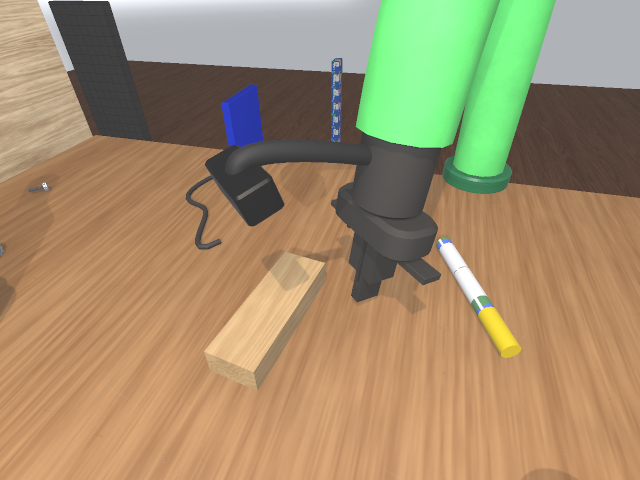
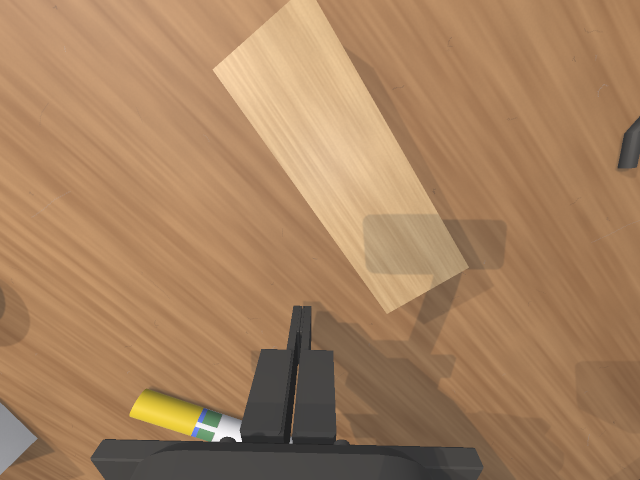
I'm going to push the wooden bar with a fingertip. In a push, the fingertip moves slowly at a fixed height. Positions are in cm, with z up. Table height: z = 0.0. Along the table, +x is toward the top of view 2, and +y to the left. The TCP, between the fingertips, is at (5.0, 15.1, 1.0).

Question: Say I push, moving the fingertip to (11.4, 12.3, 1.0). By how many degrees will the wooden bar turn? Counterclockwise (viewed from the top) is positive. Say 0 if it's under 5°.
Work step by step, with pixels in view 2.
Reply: The push goes from (302, 322) to (357, 211).
In view 2, it goes mostly up.
The center of mass is at (351, 177).
The push's line passes right of the center of mass.
Pushing up, right of the center of mass, turns it counterclockwise.
Answer: 17
